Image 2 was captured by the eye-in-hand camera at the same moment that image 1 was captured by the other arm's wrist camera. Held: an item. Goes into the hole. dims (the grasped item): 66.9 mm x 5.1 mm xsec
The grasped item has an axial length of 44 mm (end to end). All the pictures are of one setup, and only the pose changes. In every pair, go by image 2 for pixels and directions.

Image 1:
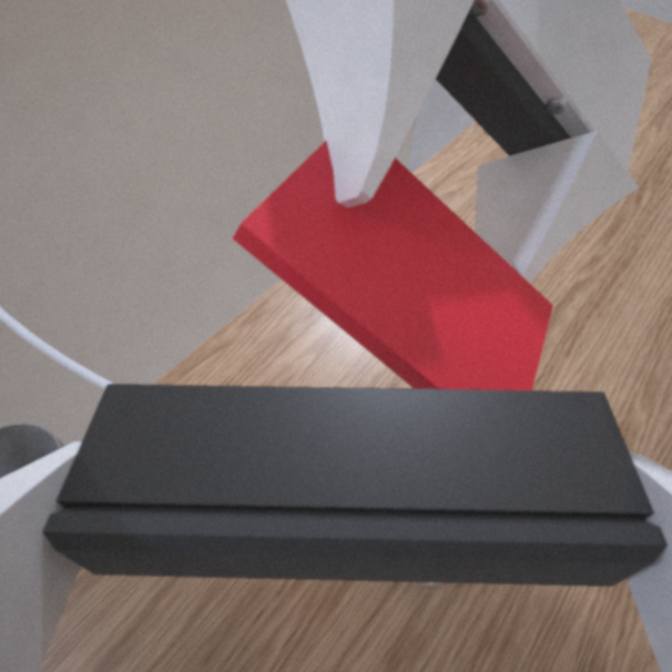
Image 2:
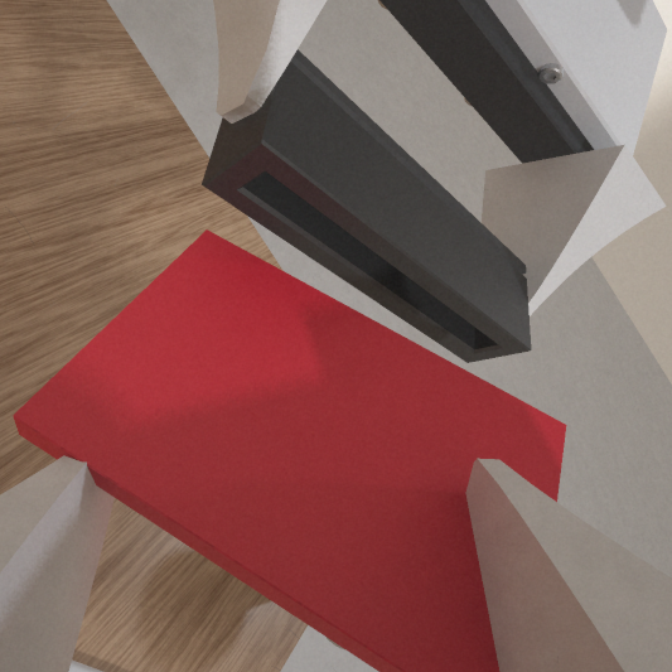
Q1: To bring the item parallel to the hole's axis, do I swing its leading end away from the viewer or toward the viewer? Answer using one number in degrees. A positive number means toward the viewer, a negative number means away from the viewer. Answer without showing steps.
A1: 19

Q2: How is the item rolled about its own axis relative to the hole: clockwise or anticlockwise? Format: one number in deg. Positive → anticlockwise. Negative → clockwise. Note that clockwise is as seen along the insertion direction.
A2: 33

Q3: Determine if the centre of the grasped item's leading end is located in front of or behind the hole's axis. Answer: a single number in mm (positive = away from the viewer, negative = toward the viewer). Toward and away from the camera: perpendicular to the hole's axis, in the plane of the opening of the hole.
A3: -4.0

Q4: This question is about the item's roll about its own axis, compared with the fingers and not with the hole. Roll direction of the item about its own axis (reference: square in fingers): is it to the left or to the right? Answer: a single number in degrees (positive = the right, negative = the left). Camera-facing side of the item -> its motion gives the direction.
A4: 14

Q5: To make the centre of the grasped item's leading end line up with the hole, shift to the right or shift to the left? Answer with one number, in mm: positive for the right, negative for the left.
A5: 2.7
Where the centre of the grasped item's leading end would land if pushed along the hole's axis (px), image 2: [377, 268]
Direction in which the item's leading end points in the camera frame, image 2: [0.45, -0.61, 0.65]
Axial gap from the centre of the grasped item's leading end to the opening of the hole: 12.4 mm

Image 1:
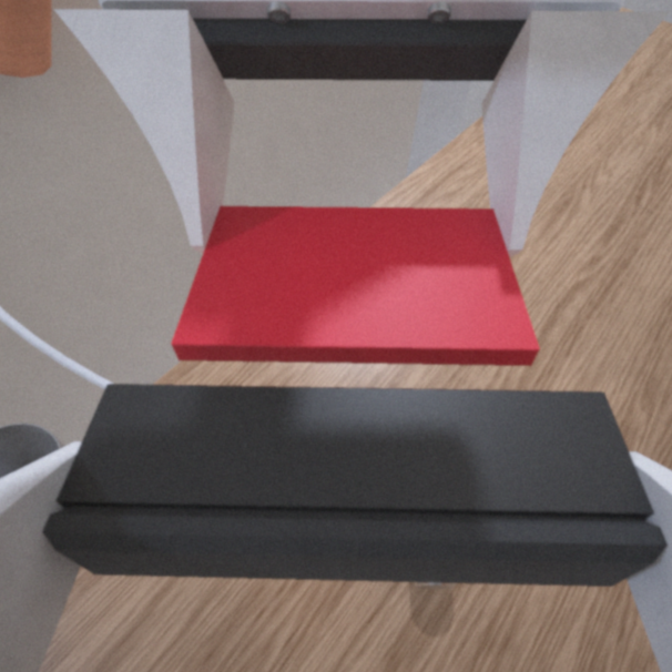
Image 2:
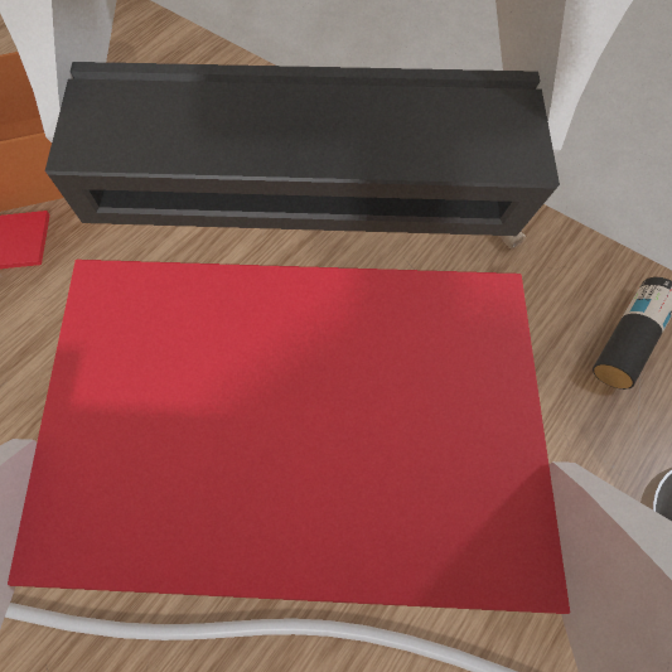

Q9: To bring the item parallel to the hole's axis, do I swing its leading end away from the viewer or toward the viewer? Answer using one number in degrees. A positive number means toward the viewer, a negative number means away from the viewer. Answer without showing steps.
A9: 0

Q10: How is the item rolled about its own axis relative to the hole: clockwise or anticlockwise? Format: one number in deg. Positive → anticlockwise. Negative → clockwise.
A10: 0

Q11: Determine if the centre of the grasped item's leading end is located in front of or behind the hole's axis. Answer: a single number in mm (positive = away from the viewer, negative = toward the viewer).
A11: 0.0

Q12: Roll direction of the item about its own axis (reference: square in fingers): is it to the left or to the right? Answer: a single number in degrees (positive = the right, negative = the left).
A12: 0

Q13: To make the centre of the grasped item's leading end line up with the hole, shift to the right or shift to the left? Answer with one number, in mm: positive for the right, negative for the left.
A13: 0.0
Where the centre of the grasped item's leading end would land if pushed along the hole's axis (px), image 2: [297, 207]
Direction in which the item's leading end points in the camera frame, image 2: [0.04, -0.93, 0.38]
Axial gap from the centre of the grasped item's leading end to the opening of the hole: 11.7 mm

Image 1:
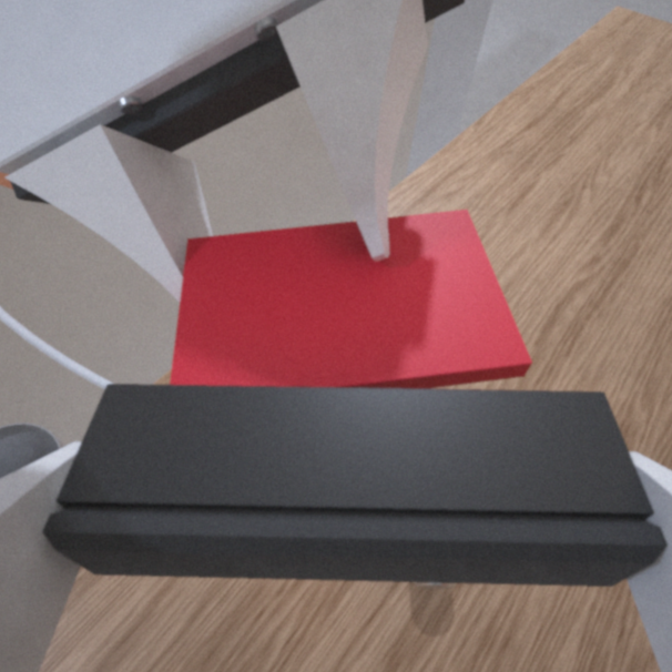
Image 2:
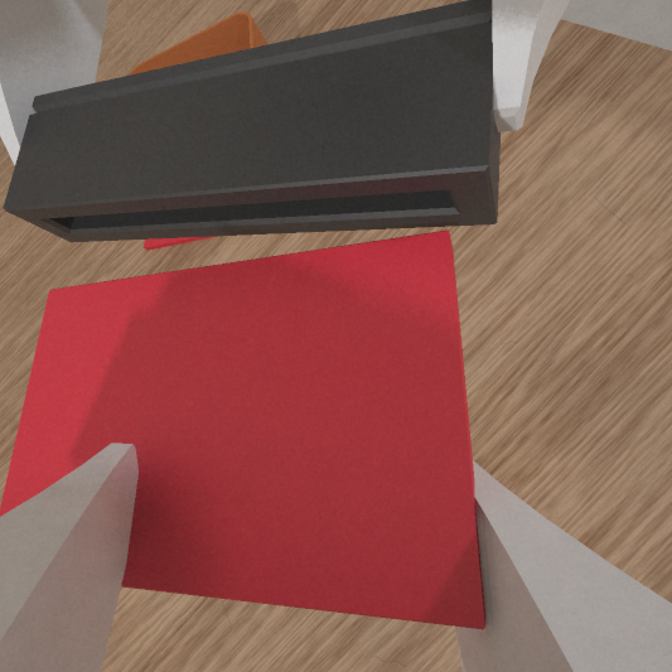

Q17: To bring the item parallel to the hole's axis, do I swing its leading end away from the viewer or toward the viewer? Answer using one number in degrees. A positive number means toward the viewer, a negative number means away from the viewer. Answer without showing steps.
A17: 9

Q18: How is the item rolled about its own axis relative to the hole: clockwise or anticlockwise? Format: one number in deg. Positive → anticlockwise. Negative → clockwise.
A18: -2

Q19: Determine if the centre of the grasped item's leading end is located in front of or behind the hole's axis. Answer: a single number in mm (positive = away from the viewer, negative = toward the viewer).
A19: 3.9

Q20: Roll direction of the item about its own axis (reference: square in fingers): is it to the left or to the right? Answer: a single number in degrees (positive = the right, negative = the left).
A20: -22

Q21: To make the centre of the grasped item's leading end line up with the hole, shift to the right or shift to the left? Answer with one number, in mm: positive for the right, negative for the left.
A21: -2.6
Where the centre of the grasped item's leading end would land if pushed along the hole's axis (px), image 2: [232, 229]
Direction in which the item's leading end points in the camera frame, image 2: [0.04, -0.93, 0.38]
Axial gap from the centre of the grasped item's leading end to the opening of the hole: 6.9 mm
